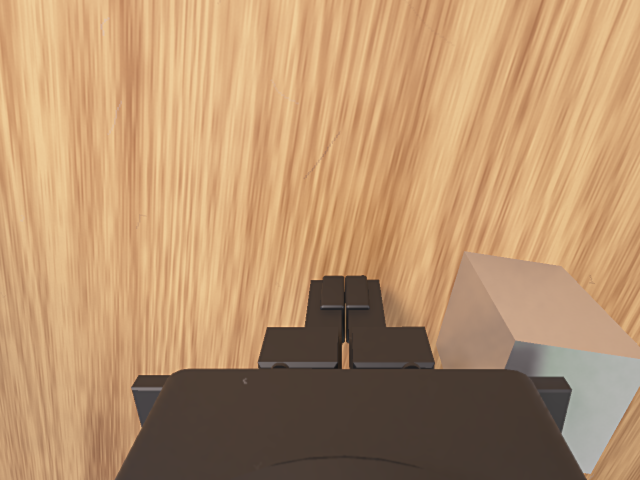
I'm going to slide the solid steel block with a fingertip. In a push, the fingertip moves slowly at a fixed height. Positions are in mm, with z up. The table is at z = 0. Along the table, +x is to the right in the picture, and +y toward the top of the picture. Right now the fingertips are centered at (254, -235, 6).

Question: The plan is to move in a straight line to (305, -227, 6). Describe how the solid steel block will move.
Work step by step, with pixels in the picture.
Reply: The push goes from (345, 292) to (478, 277).
In the picture, it goes mostly right.
The center of mass is at (520, 350). Projected to the push's height, it's at (499, 314).
The push's line passes above the center of mass.
Pushing right, above the center of mass, turns it clockwise.
Answer: It slides, and turns clockwise by about 25° (seen from above).
